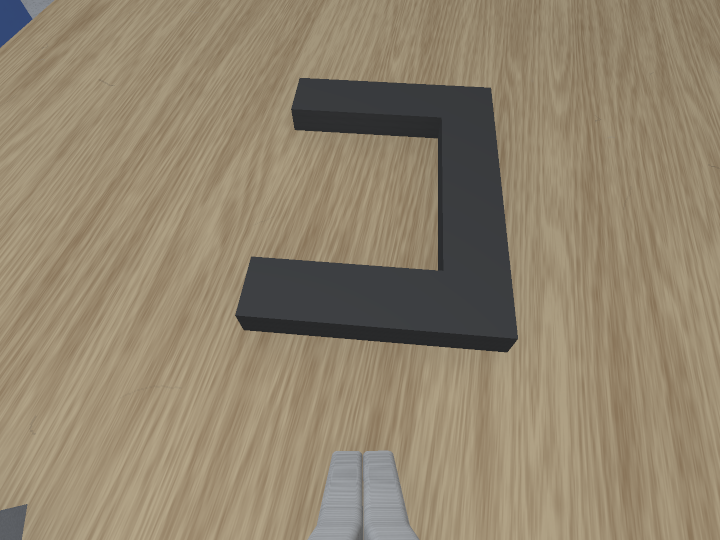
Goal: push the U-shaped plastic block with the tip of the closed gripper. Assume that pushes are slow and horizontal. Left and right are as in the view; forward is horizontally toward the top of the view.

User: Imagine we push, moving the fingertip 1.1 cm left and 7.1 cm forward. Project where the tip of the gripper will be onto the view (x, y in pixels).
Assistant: (334, 276)

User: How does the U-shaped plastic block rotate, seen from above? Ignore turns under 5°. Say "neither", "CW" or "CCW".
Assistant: CW
